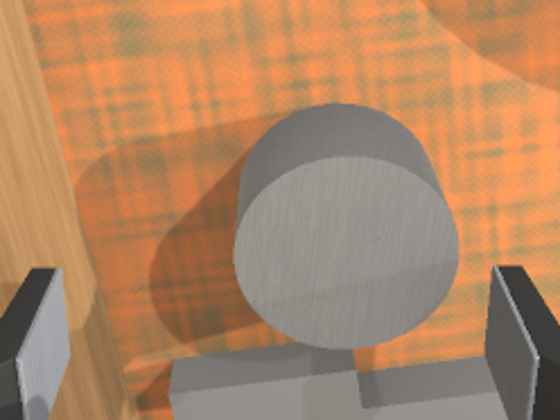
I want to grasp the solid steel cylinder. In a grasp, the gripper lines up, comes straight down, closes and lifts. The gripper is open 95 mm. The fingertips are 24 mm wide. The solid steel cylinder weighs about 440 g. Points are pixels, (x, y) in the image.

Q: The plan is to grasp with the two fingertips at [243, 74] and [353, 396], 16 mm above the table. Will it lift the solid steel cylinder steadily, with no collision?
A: Yes.
